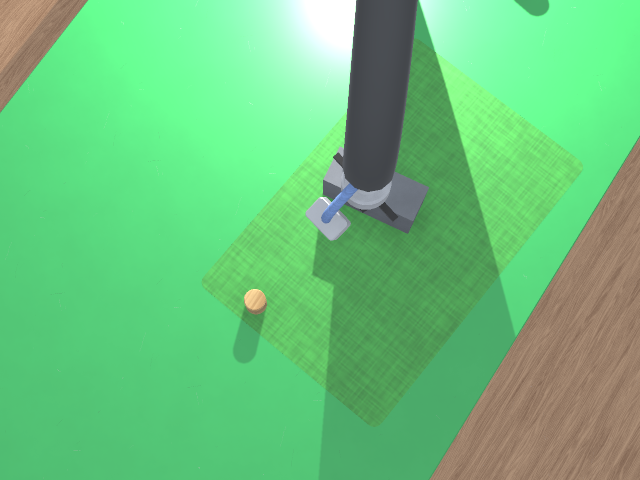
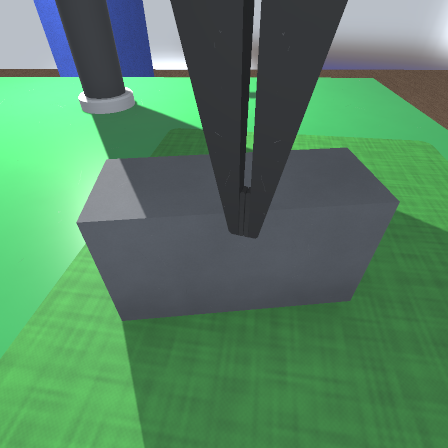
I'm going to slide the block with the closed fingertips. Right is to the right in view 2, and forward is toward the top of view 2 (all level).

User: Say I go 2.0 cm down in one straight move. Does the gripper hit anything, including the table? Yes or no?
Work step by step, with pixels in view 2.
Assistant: Path of the gripper's tip: (244, 233) to (242, 265)
Height above the table: 8.4 cm to 6.4 cm
Nothing is in the way.
Answer: No
